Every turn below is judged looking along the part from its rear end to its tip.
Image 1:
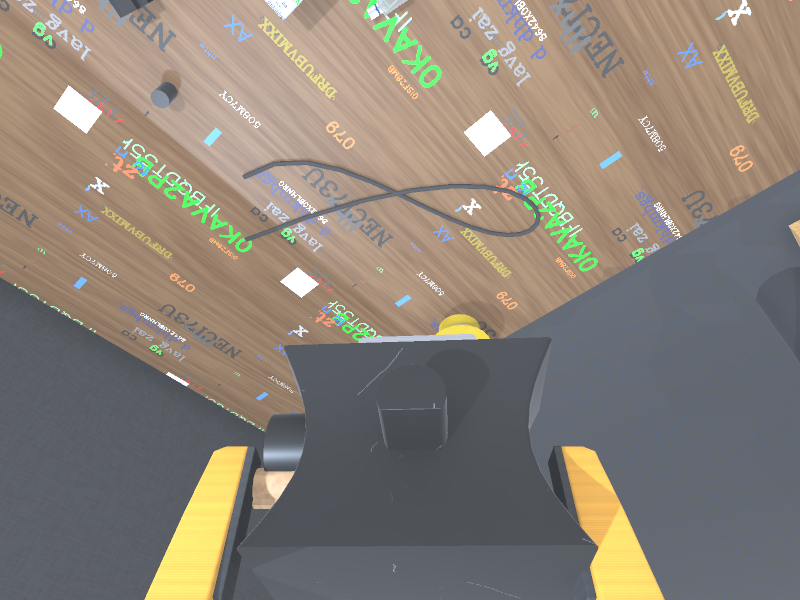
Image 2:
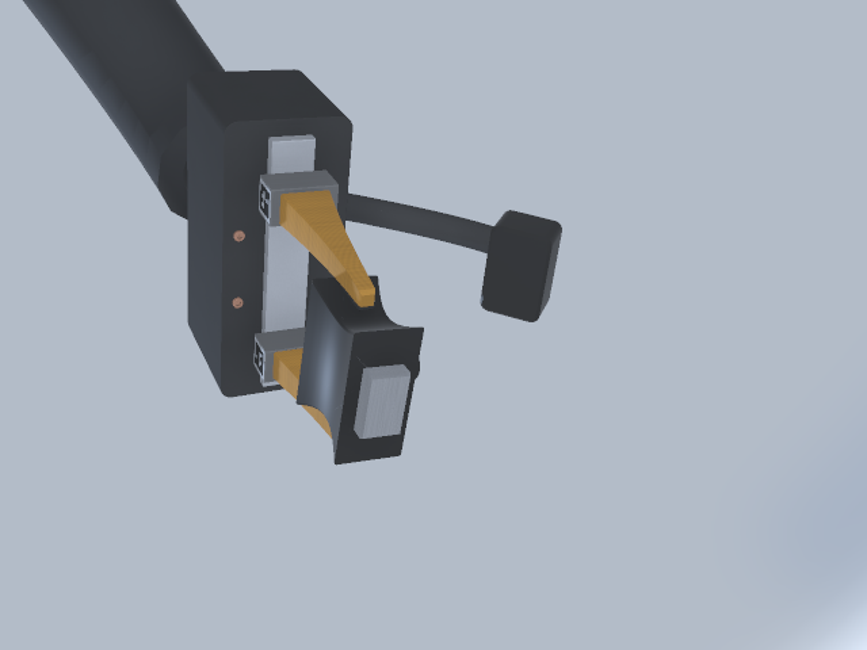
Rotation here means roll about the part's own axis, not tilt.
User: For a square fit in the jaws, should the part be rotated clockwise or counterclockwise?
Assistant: clockwise
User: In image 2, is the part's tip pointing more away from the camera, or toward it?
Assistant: toward
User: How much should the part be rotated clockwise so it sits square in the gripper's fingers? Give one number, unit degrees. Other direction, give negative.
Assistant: 4
